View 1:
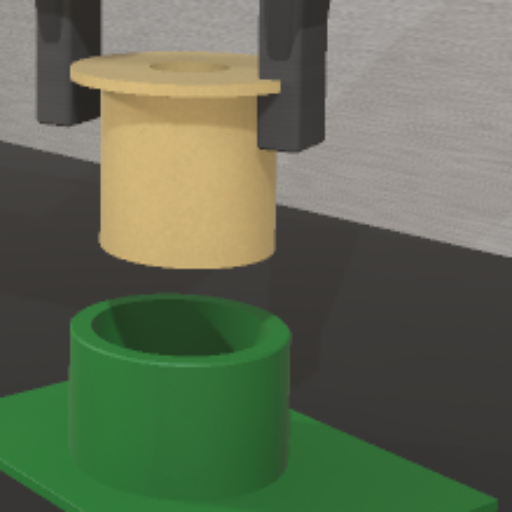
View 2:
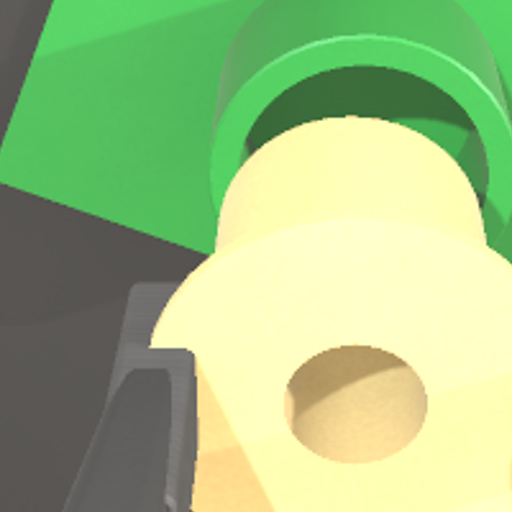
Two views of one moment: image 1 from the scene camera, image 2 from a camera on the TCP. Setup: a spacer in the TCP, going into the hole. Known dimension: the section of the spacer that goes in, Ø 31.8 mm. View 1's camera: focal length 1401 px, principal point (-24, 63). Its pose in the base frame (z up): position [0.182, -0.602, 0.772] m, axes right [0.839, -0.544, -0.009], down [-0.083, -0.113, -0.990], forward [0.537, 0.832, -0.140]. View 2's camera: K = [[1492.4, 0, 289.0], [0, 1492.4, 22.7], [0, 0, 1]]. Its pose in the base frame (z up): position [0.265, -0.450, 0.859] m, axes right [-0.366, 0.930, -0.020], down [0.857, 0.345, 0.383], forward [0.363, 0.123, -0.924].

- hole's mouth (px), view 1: (179, 326)
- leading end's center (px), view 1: (186, 244)
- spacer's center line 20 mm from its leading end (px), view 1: (188, 137)
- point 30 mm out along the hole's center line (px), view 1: (180, 169)
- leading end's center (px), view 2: (350, 235)
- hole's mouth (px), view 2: (363, 179)
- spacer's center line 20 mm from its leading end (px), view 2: (353, 330)
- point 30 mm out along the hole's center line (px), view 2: (369, 307)
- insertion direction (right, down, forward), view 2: [0.02, -0.38, 0.92]
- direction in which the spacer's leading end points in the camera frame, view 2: [0.02, -0.39, 0.92]
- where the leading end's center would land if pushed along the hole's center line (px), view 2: (347, 170)
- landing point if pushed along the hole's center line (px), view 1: (185, 330)
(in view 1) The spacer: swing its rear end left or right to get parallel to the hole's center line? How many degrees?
0°
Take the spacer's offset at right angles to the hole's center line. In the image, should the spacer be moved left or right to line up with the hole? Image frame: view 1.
Left
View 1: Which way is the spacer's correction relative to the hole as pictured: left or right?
Left
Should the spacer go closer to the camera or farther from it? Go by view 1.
Farther
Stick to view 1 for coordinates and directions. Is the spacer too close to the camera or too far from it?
Too close
